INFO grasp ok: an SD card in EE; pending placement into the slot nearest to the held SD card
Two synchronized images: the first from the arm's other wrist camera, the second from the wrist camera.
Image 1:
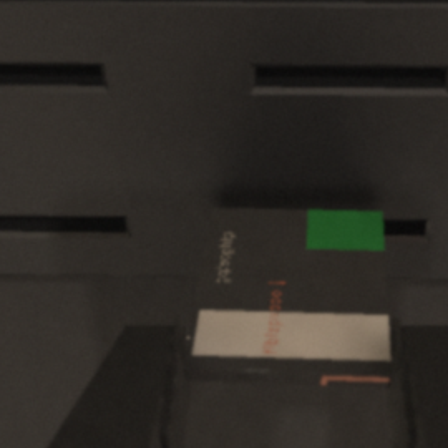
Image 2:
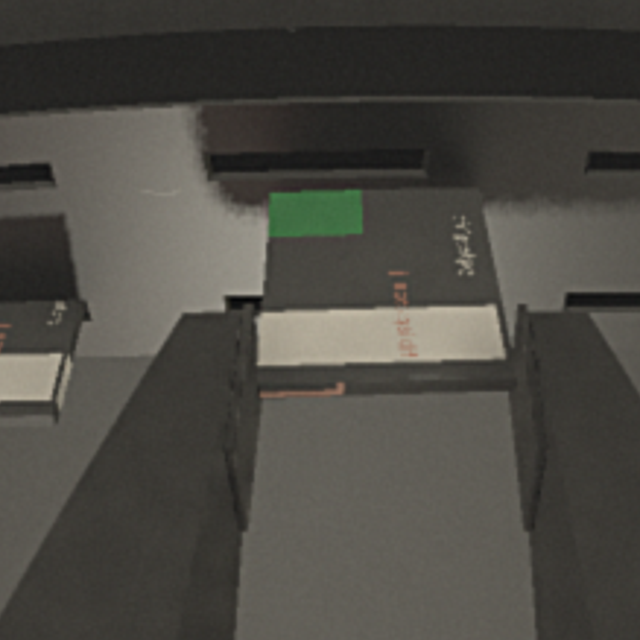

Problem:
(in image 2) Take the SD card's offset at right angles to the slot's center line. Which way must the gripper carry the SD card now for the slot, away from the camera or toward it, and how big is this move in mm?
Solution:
Toward the camera, 3 mm.
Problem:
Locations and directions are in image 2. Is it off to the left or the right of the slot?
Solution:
right
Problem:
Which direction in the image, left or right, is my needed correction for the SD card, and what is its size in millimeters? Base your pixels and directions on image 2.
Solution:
Left, 7 mm
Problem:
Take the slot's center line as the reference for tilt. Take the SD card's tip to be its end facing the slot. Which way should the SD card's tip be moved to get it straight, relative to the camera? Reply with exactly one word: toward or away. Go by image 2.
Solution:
toward
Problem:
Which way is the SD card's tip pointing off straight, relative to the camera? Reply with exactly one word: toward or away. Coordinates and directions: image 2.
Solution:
away
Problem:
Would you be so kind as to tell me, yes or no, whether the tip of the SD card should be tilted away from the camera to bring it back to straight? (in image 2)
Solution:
No
